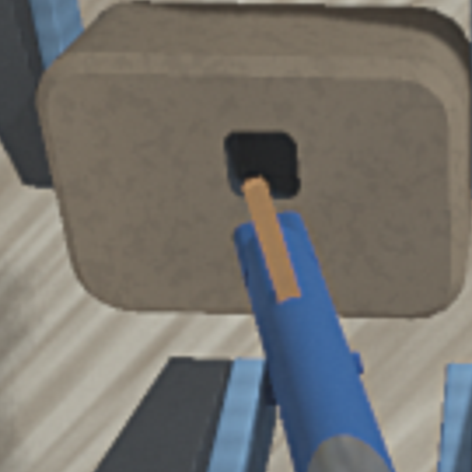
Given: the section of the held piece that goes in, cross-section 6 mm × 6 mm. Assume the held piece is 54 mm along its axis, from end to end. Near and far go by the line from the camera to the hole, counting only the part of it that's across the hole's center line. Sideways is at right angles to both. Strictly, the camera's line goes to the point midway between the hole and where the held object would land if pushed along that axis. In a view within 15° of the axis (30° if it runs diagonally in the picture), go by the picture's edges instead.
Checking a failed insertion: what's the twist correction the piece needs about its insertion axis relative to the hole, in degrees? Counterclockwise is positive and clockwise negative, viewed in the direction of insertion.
-10°

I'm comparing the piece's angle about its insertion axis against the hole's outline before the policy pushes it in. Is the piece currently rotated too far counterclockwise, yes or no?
Yes.

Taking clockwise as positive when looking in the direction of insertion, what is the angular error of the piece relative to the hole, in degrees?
-10°

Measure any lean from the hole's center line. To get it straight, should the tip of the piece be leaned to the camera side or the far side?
Lean it 10° to the camera side.

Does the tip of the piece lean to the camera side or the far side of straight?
It leans to the far side, by 10°.

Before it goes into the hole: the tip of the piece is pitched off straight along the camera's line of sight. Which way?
Away from the lens

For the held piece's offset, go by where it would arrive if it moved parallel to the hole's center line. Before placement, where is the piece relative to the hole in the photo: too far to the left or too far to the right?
It's too far to the right.

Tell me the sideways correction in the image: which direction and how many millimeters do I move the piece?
Left, 3.6 mm

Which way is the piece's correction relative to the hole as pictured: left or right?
Left

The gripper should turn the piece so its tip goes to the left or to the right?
So the tip goes to the right.

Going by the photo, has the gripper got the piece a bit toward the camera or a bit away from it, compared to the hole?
A bit away from the camera, 2.2 mm.

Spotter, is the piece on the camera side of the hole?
No

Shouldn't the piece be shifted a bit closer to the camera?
Yes
